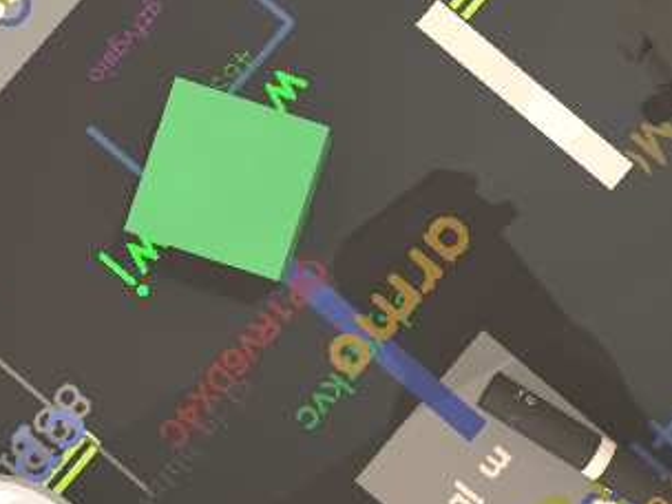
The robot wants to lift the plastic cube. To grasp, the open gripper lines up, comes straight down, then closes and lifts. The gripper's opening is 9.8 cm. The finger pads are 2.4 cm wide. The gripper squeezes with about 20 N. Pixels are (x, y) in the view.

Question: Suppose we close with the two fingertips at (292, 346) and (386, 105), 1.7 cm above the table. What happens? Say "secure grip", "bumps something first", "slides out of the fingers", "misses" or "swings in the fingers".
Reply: slides out of the fingers
